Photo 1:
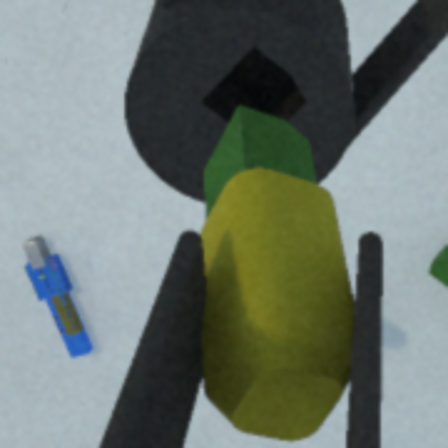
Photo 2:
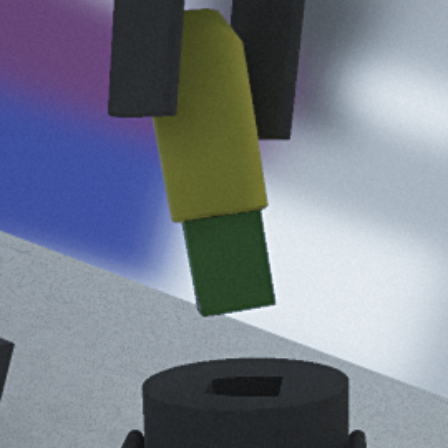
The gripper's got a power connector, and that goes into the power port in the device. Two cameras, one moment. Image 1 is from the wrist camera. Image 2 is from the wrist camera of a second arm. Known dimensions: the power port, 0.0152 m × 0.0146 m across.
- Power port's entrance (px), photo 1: (257, 98)
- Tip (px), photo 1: (259, 149)
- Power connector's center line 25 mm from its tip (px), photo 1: (270, 250)
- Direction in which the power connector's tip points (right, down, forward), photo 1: [-0.17, -0.58, 0.80]
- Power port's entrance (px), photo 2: (244, 385)
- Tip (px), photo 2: (235, 308)
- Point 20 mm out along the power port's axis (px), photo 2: (242, 286)
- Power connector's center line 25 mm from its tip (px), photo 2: (213, 179)
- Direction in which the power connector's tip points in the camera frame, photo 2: [0.15, 0.98, 0.16]
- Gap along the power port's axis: 15.6 mm
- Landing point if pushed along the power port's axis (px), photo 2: (236, 385)
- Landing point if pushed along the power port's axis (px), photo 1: (262, 105)
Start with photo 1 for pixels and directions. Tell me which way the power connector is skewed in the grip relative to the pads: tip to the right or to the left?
Left
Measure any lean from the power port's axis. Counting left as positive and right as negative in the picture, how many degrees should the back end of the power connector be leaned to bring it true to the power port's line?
6.6°
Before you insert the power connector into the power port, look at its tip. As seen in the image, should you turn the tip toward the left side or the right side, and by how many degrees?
The right side, 6.6 degrees
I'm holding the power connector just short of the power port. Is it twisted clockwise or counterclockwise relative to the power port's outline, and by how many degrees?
Counterclockwise, 15.6 degrees.
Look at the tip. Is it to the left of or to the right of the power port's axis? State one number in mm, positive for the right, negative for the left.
1.0
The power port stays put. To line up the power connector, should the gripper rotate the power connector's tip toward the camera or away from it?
Rotate the tip 5.3° away from the camera.
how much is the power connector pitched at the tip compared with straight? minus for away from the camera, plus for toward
+5.3°
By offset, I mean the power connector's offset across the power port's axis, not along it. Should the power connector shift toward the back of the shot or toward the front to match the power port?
Toward the front
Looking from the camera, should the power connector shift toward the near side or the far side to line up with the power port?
Near side
